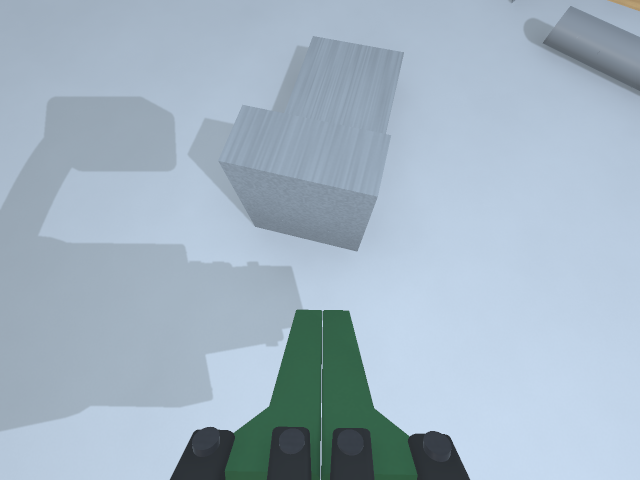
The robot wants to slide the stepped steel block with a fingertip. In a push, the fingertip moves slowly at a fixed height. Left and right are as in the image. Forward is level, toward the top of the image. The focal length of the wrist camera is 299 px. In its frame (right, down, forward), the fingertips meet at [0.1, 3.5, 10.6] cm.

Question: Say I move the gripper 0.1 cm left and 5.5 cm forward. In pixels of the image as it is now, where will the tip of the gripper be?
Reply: [320, 199]

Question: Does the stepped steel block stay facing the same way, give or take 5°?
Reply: Yes.
